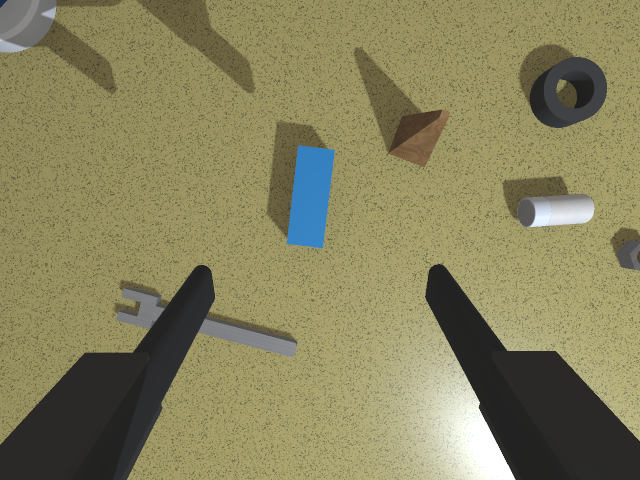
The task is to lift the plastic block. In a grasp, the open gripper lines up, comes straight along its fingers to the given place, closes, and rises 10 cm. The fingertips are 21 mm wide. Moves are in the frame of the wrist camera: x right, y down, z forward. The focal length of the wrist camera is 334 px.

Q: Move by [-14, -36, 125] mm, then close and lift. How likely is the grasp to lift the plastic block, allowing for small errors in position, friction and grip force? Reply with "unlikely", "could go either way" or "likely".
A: could go either way

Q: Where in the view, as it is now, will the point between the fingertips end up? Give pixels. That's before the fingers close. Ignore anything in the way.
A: [303, 221]
